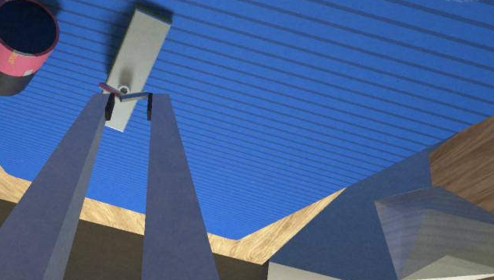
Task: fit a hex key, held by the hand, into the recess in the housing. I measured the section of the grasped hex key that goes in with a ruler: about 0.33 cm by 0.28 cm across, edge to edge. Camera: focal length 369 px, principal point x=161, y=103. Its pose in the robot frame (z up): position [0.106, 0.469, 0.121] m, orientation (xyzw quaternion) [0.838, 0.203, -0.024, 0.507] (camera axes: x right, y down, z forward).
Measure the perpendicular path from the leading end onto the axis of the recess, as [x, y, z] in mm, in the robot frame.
[11.4, -0.1, 0.0]
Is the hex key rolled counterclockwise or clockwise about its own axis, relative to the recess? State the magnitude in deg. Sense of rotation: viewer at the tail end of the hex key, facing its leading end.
Hard to tell from this view: somewhere between 9 degrees counterclockwise and 47 degrees counterclockwise. A closer look or another angle would help.
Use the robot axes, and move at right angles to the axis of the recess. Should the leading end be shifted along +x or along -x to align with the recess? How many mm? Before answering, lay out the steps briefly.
Move right ≈ 11.3 mm, along [1.00, 0.06, -0.05]
Move to the far side ≈ 0.9 mm, along [0.07, -0.79, 0.61]
x: 11.3 × 1.0 + 0.9 × 0.07 = 11.4 mm
Answer: +x, 11.4 mm
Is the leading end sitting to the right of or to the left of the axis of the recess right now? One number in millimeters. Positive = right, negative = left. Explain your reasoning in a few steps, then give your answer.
Leading end at x=101, y=85, recess at x=123, y=91
Gap along the axis ≈ 3.6 mm
Pushed straight in, it lands at x=102, y=82
Its miss has a component of 23.1 px left
Scale that way ≈ 2.04 px/mm
Offset = 23.1 / 2.04 = 11.3 mm
Answer: -11.3
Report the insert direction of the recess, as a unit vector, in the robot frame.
[0.00, -0.62, -0.79]
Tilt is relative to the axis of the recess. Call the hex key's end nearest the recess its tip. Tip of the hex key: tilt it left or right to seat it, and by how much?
Right by 22°
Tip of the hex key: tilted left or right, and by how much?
Left by 22°
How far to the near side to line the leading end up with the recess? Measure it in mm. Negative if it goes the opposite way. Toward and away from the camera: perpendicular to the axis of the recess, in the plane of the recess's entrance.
-0.9
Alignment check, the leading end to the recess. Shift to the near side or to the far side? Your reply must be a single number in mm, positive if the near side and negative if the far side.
-0.9
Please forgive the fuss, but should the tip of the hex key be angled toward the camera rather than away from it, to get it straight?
Yes
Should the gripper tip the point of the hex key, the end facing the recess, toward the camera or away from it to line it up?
Toward the camera
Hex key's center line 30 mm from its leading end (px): x=124, y=98
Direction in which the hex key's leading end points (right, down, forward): [-0.46, -0.22, 0.86]
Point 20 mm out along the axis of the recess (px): x=119, y=108
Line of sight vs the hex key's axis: 21 degrees
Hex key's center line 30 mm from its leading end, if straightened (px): x=90, y=111
